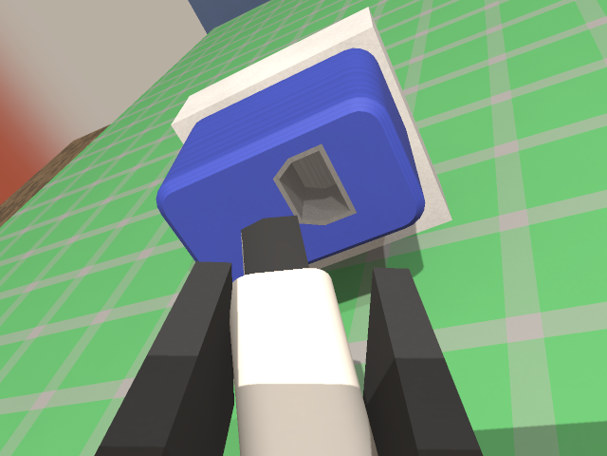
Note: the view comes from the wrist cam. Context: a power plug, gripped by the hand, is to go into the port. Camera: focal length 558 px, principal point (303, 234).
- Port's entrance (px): (312, 190)
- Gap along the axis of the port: 18.3 mm

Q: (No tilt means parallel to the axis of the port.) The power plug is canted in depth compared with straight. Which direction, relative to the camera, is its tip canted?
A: Toward the camera

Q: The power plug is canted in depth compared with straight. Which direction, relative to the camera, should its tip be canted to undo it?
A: Away from the camera
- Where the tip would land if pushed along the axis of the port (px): (278, 193)
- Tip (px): (269, 247)

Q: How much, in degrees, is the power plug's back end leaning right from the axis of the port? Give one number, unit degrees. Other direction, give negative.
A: 13.1

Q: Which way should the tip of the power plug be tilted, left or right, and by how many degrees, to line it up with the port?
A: Right, 13.1 degrees
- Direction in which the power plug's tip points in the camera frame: [-0.16, -0.68, 0.72]
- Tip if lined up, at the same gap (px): (308, 244)

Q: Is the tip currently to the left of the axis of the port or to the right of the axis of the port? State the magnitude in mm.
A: Left, 6.4 mm

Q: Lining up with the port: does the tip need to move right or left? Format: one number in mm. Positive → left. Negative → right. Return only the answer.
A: -6.4
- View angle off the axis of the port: 28.9 degrees

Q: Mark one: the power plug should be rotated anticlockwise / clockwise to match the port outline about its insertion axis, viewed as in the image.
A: anticlockwise

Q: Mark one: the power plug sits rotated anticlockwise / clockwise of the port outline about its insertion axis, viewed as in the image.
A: clockwise

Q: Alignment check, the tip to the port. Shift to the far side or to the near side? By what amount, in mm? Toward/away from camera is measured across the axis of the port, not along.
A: Near side, 1.5 mm

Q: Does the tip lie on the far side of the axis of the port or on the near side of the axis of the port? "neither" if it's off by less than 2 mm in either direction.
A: neither
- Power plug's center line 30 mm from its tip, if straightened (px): (244, 388)
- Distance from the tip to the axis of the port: 6.6 mm
